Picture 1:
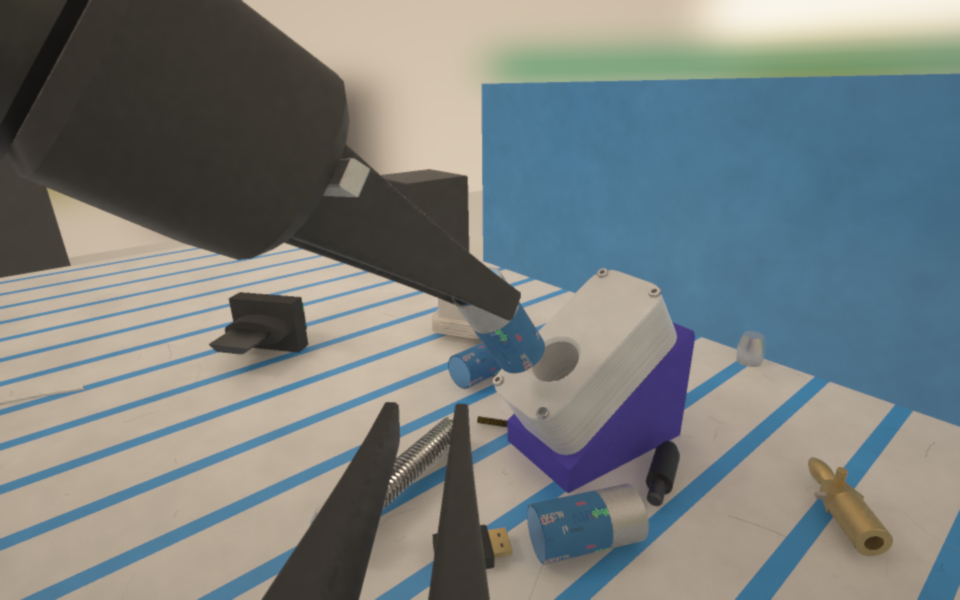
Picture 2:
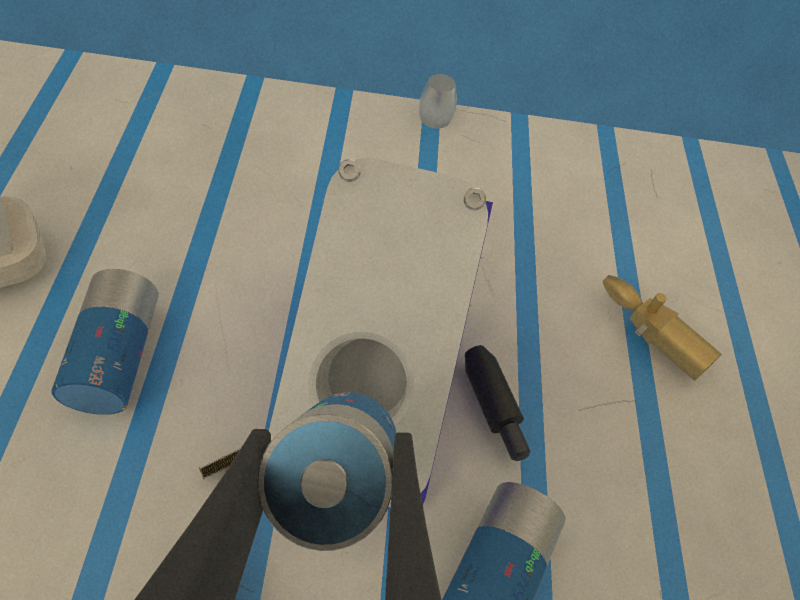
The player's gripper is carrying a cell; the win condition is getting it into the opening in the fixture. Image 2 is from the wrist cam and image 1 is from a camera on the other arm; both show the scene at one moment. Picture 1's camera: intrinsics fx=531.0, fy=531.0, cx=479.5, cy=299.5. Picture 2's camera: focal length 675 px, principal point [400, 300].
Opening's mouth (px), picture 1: [553, 358]
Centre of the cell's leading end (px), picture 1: [521, 353]
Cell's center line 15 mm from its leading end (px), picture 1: [509, 334]
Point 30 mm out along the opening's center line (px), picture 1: [531, 323]
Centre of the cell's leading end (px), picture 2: [348, 441]
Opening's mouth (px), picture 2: [360, 384]
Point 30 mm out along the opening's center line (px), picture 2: [352, 393]
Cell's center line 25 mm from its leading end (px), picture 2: [338, 458]
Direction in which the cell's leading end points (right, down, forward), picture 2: [0.01, 0.05, 1.00]
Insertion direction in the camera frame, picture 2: [0.01, 0.05, 1.00]
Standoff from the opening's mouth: 21 mm
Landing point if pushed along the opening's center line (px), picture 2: [354, 430]
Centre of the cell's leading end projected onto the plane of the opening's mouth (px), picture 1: [538, 377]
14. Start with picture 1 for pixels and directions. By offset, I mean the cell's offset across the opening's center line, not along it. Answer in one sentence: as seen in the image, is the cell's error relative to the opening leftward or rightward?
Its error is leftward.
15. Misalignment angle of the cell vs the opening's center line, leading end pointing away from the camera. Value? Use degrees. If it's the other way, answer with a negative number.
0
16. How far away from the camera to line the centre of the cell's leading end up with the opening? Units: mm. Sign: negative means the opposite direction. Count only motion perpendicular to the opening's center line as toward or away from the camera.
6
